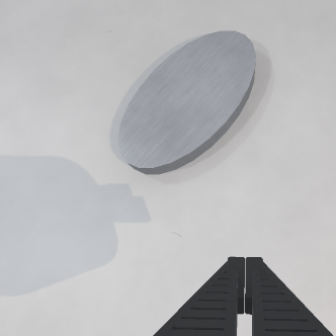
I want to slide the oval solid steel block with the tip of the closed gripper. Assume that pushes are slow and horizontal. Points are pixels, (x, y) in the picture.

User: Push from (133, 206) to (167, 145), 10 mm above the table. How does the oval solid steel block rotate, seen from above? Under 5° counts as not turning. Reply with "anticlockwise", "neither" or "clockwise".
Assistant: neither

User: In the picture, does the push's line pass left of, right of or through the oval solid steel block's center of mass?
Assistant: Through it

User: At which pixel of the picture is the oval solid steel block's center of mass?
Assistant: (190, 101)
